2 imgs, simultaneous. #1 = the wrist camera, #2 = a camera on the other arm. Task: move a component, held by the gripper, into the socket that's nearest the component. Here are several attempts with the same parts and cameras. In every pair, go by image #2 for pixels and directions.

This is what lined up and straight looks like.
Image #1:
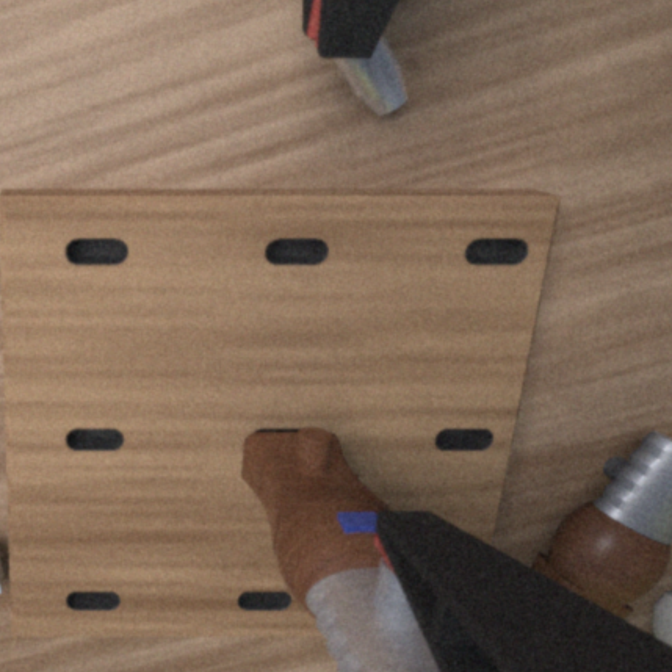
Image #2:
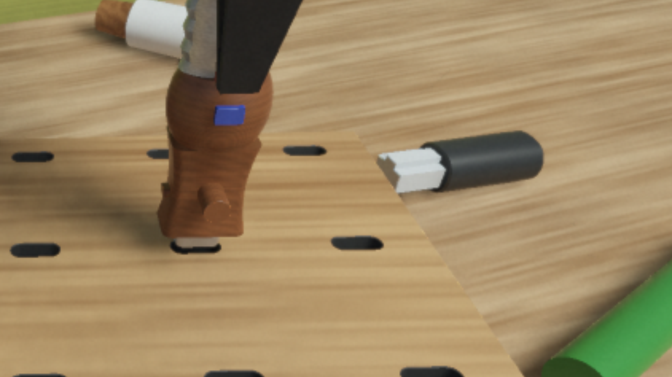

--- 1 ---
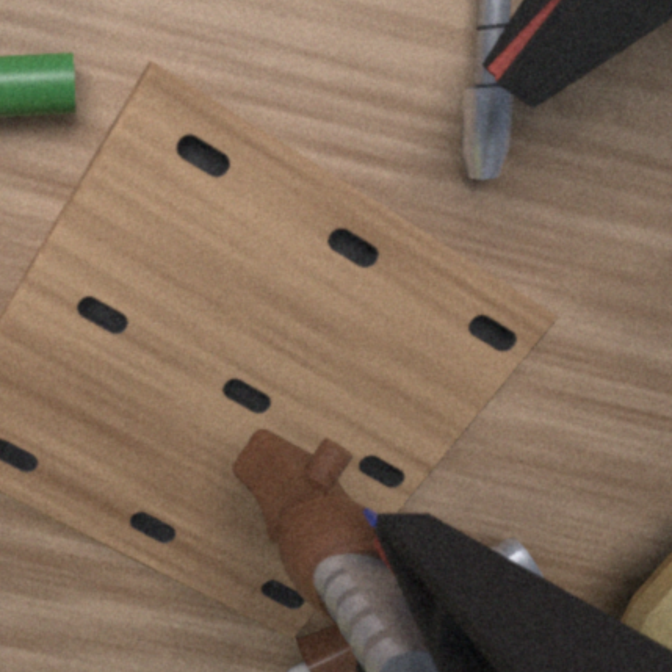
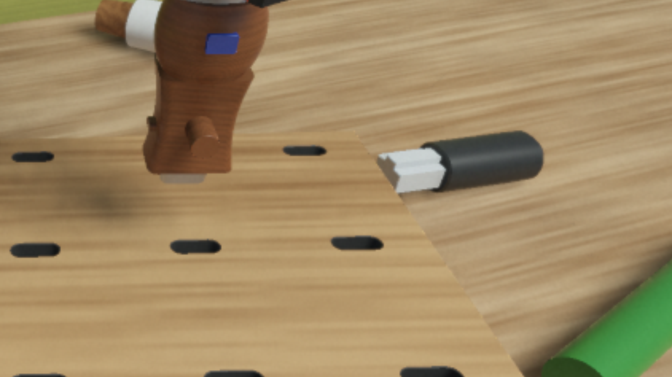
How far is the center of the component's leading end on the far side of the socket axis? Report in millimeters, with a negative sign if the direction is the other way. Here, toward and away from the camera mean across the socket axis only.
+2.9
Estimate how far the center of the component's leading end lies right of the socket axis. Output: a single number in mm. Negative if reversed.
-5.7
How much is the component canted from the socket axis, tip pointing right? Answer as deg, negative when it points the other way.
-2
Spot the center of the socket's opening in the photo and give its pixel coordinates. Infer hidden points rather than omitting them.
(195, 246)

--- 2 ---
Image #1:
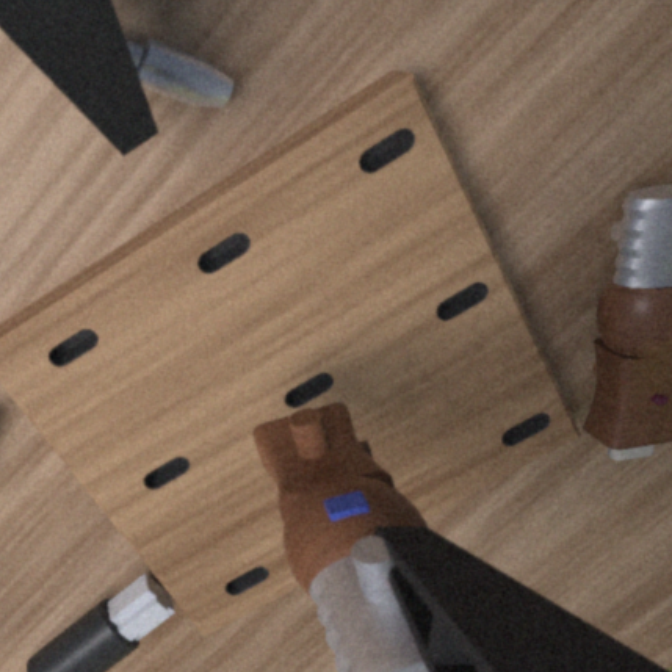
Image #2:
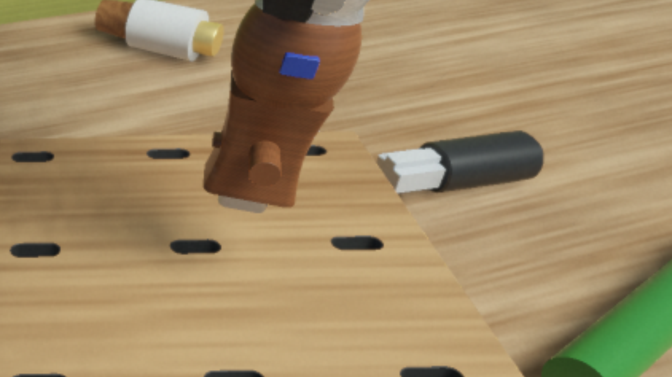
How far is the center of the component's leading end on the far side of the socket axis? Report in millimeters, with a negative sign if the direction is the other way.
-5.7
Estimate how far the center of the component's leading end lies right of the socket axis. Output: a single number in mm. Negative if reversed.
+9.0
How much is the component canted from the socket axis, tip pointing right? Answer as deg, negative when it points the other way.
-6
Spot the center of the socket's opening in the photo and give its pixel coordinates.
(195, 246)

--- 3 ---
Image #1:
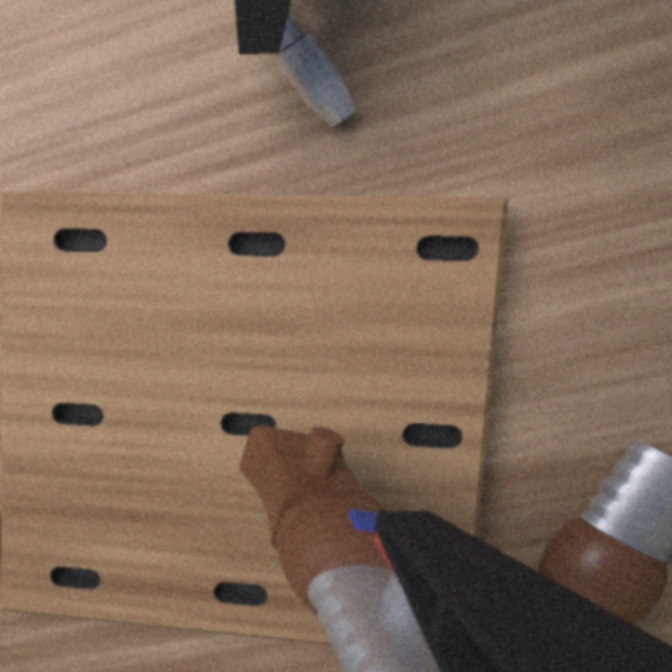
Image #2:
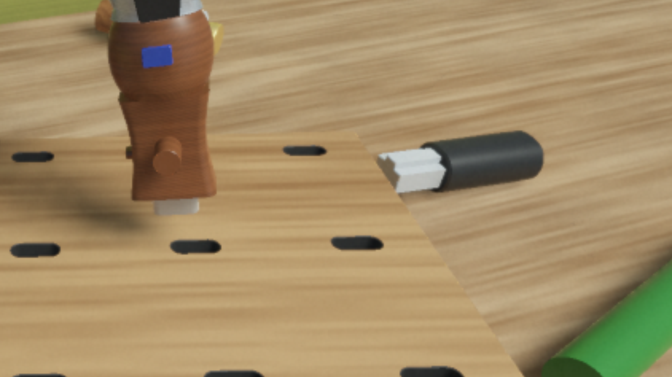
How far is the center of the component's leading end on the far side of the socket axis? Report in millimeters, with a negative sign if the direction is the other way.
-1.8
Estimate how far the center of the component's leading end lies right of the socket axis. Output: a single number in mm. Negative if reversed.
-6.1
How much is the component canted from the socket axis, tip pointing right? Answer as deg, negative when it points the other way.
+11
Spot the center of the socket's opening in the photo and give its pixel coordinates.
(195, 246)

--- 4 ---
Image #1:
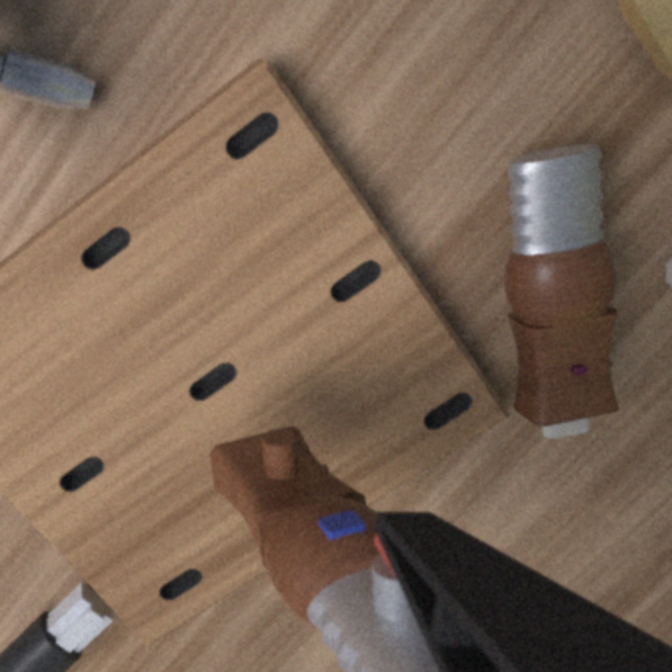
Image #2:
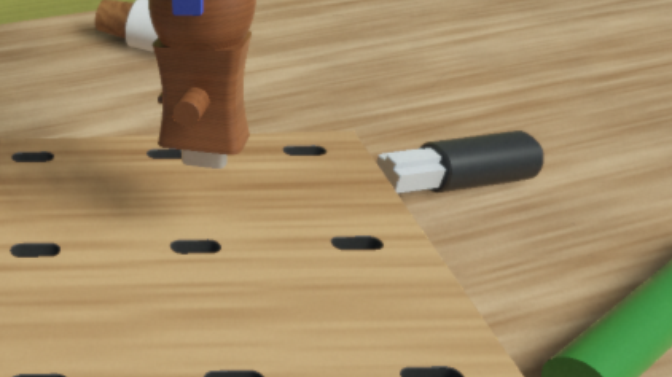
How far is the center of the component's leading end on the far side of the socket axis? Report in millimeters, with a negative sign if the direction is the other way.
+6.7
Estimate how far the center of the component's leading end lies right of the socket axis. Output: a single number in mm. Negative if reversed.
-1.1
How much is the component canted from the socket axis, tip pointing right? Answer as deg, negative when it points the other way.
+8
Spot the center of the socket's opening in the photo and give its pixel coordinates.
(195, 246)

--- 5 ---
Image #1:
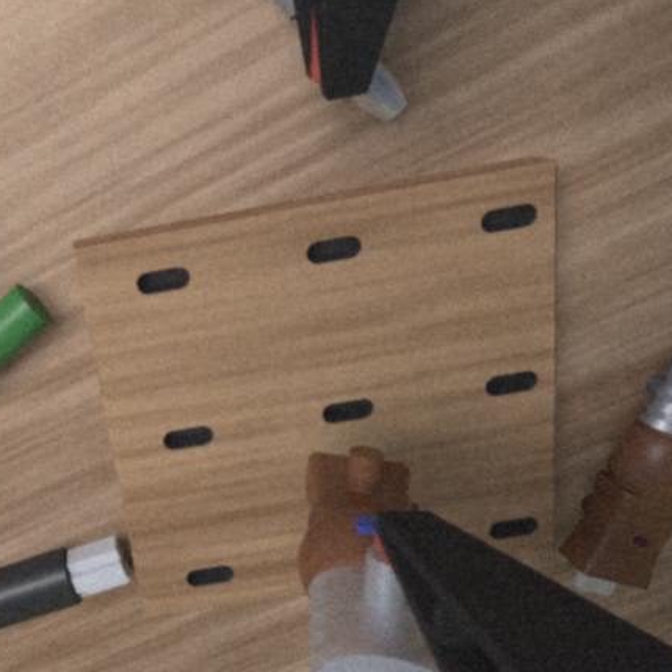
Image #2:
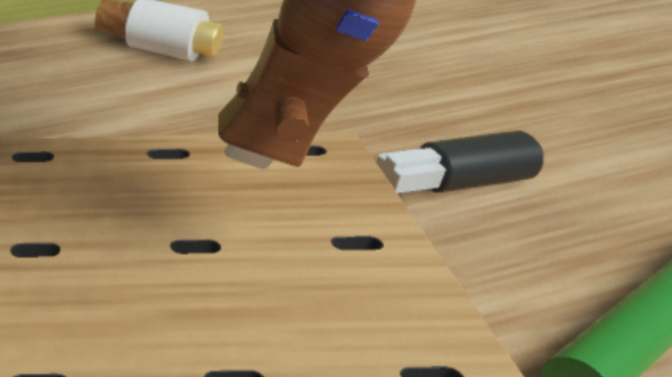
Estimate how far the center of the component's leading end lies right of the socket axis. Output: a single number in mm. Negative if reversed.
+8.3
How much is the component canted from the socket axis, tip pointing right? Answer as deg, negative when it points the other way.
-18
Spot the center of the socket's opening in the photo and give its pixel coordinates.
(195, 246)
